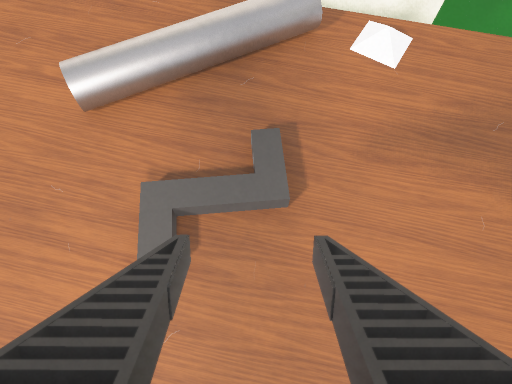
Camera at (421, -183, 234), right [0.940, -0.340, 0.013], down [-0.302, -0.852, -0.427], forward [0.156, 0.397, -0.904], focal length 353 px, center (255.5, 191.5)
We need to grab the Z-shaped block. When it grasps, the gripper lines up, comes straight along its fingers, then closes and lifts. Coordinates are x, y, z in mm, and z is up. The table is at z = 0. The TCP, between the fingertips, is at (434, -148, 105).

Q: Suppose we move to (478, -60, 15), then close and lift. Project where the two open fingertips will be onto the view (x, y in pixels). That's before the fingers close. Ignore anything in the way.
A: (237, 152) and (301, 152)

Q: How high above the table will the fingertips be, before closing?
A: 15 mm

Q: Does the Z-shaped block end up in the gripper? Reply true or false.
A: true
